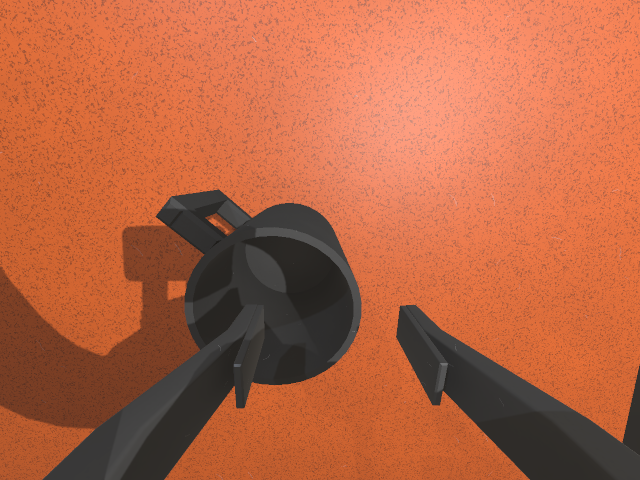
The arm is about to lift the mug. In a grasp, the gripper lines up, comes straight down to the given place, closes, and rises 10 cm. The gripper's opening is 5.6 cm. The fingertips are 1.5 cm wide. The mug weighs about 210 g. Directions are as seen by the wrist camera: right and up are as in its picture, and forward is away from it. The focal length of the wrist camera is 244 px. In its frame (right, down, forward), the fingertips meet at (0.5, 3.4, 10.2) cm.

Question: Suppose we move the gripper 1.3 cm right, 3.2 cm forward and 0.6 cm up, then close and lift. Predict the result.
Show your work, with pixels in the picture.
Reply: Open fingertips: (301, 291) and (402, 292)
Their height above the table: 6.4 cm
Way in: clear.
The fingers overlap it by 2.7 cm from their tips.
Width at the pads: 0.4 cm
Once gripped, the pads press on it head-on.
Weight: about 210 g
Center of mass: (278, 263), 4.1 cm horizontally from the middle of where it's gripped
The pads can hold that.
Answer: It's held firmly, and lifts cleanly.

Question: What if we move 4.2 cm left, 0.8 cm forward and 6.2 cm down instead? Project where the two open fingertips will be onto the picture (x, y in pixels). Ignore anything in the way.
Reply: (173, 454) and (299, 451)

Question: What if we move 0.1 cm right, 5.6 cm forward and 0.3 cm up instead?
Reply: (285, 287) and (371, 288)

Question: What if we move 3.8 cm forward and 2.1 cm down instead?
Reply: (279, 336) and (376, 336)

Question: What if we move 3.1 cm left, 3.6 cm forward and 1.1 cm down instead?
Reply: (222, 319) and (322, 319)

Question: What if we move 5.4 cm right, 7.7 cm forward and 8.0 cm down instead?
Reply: (361, 396) and (436, 395)

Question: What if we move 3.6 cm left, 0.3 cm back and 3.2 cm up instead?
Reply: (171, 243) and (311, 245)

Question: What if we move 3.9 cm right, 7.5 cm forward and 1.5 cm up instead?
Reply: (342, 265) and (418, 266)

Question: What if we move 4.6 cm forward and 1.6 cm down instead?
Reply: (281, 321) and (373, 321)
